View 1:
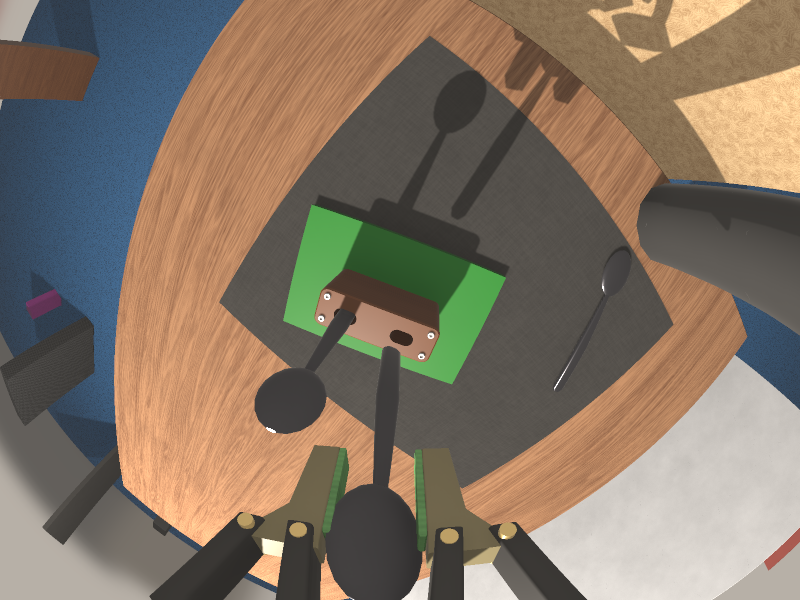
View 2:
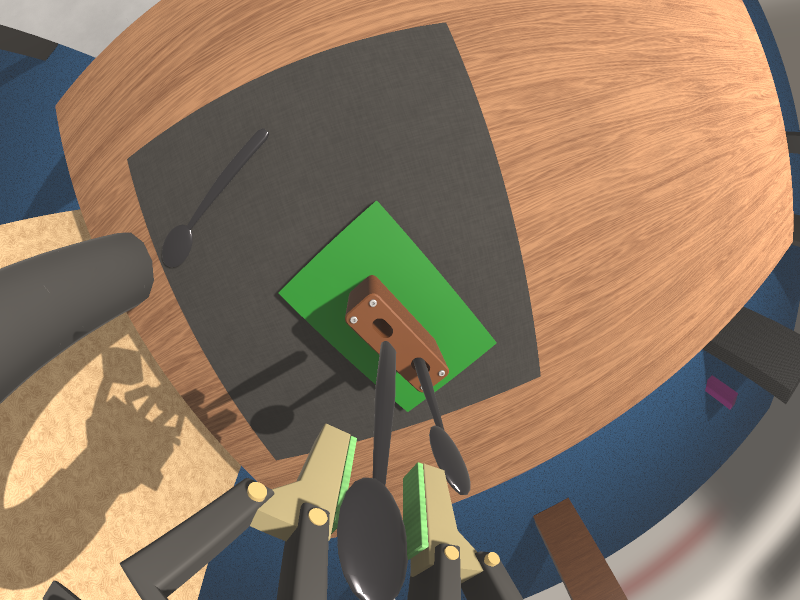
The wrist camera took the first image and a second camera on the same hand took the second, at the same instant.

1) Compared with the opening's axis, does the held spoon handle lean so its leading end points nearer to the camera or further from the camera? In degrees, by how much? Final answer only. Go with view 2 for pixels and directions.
Further, 1 deg

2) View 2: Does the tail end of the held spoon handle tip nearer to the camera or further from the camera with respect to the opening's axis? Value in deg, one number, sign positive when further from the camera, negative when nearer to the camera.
-1

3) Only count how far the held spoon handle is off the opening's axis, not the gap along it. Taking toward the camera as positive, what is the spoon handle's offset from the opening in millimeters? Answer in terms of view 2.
-3.5 mm

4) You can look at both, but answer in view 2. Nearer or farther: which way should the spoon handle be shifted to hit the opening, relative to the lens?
Nearer

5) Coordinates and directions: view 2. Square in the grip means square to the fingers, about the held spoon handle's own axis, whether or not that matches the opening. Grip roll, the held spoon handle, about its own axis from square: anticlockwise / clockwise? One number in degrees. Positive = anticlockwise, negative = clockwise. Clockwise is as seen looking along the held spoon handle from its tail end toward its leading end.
-23
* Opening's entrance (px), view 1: (401, 338)
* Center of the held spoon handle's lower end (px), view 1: (391, 349)
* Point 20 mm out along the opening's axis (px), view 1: (397, 353)
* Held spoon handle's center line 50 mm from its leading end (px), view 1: (387, 398)
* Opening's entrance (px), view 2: (382, 328)
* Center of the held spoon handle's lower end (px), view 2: (388, 345)
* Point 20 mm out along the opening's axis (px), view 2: (384, 342)
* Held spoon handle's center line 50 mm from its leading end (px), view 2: (385, 395)
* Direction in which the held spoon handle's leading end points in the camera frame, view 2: [0.00, -0.31, 0.95]
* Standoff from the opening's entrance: 18.2 mm
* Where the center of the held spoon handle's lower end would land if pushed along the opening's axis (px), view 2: (386, 332)
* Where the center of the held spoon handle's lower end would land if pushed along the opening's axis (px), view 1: (395, 335)
